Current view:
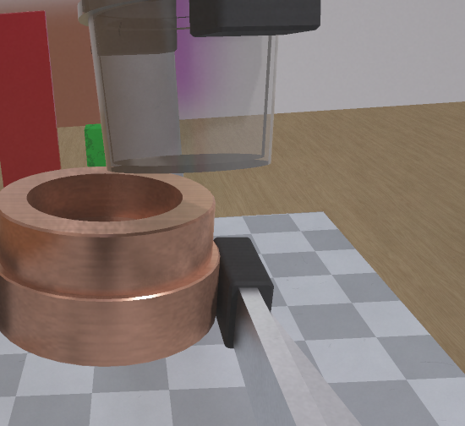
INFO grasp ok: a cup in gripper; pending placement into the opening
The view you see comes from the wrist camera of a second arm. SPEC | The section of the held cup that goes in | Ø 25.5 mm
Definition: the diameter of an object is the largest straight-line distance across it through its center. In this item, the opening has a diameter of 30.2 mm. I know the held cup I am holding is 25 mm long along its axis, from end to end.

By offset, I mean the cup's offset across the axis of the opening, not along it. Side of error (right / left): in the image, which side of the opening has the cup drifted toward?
Right
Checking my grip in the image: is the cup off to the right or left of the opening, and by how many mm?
Right, 14 mm
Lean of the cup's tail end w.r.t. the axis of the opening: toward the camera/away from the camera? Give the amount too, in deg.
10.7° away
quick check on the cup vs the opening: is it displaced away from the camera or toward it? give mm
toward the camera, 19 mm
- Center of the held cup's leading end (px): (187, 165)
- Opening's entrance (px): (104, 194)
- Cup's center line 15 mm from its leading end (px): (184, 68)
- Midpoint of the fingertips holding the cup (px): (182, 45)
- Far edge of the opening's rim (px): (109, 173)
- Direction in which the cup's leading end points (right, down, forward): [0.05, 0.99, 0.15]
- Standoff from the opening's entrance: 0.011 m
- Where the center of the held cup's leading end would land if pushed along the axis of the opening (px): (184, 232)
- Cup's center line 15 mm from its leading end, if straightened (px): (191, 68)
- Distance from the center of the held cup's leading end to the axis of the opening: 0.024 m
